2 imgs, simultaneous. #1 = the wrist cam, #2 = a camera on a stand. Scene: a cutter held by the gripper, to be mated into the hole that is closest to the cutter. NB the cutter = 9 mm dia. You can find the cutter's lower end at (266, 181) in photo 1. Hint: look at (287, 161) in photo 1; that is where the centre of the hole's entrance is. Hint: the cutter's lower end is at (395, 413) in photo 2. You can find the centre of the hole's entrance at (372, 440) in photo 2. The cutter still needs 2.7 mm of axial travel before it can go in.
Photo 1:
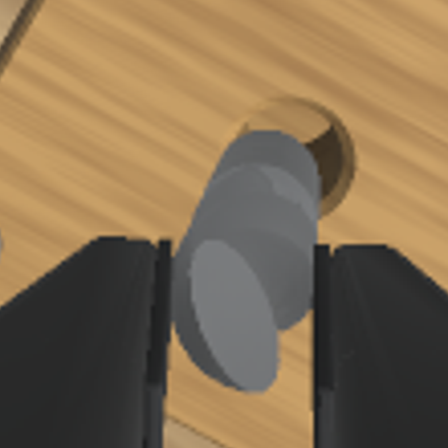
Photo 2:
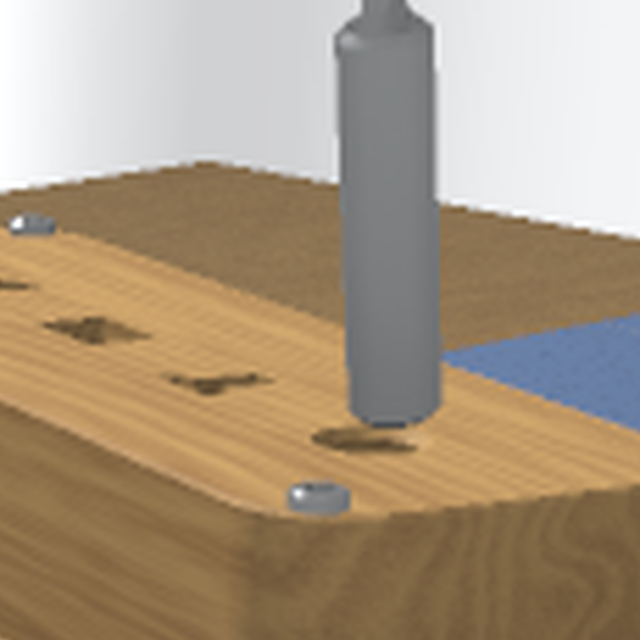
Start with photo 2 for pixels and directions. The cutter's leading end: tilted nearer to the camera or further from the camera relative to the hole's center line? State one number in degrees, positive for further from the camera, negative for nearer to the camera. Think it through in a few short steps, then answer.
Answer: If it were straight, the cutter would be seen about 77° from end-on
It's seen about 66° from end-on
Its back end leans 77 - 66 = 11° nearer to the camera, so its leading end points further from the camera
=> 11

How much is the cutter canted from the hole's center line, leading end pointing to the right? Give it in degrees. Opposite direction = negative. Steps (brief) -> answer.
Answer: Leading end at (395, 413)
30 mm back along its center line: (386, 111)
If it were straight, that would be at (417, 94)
The difference has a component of 29.7 px to the left
At about 10.94 px/mm, that's 29.7 / 10.94 = 2.7 mm
Its back end leans asin(2.7 / 30) = 5° that way, so its leading end points to the right
=> 5
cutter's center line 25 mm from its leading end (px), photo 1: (260, 209)
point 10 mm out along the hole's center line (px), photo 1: (286, 197)
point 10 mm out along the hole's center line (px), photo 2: (379, 337)
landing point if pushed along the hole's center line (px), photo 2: (393, 440)
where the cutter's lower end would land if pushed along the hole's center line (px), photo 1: (267, 171)

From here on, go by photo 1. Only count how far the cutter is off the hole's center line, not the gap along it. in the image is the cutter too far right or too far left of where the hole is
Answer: too far left
